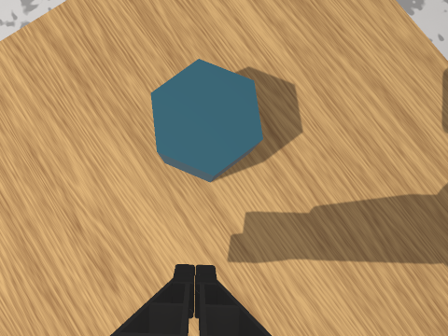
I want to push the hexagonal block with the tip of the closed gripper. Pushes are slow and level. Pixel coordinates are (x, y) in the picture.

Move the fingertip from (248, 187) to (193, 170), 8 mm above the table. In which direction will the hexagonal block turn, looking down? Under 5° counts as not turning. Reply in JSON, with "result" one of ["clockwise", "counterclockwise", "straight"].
{"result": "clockwise"}
